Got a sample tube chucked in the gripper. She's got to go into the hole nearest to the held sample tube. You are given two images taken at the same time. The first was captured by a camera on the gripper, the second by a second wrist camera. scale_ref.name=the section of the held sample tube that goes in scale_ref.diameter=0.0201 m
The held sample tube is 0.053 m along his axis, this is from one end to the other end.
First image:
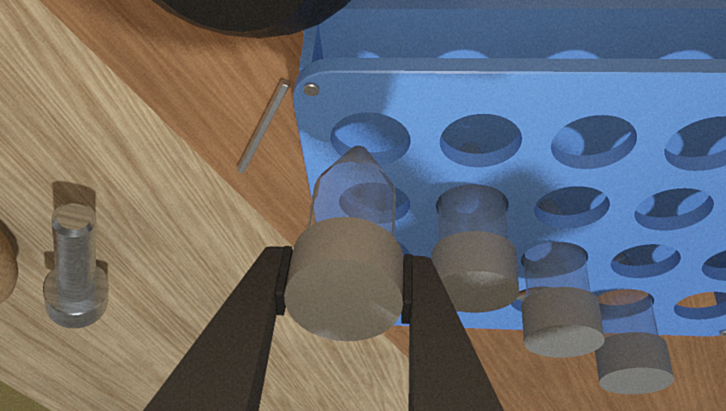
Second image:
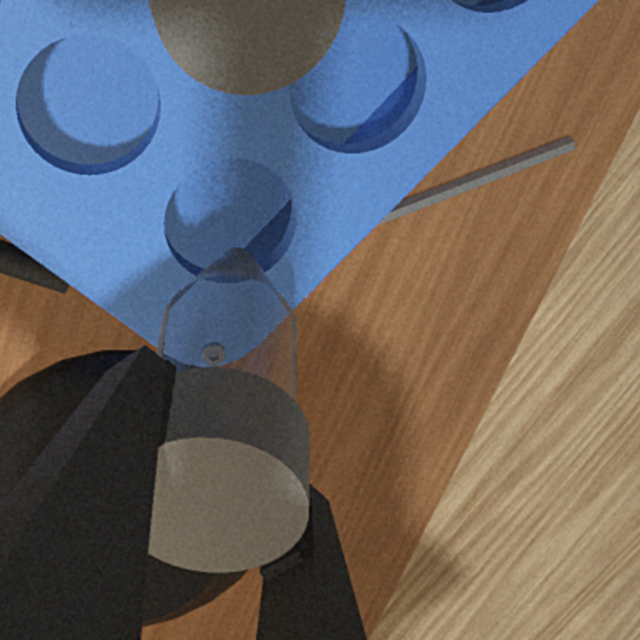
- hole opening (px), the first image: (370, 140)
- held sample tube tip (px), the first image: (358, 153)
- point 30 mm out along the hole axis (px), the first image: (363, 232)
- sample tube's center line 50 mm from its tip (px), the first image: (344, 290)
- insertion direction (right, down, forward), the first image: [0.06, -0.81, 0.58]
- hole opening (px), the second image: (230, 222)
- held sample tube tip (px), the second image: (237, 260)
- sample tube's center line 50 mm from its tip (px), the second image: (213, 488)
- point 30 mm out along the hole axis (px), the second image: (259, 304)
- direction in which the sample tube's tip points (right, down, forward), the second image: [0.05, -0.63, 0.78]
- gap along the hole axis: 7 mm
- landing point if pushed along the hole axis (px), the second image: (231, 243)
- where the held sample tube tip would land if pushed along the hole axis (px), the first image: (360, 133)
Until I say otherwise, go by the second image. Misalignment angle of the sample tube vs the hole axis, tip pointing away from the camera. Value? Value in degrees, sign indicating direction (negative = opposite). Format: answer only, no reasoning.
-7
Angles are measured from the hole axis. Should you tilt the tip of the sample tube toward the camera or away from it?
away
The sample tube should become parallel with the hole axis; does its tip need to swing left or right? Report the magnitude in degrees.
left, 14°
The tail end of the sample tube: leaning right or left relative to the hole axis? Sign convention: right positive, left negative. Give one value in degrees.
-14
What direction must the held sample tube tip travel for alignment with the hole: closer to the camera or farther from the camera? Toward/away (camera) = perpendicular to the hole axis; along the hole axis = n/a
closer
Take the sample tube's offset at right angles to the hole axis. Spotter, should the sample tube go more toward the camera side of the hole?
Yes
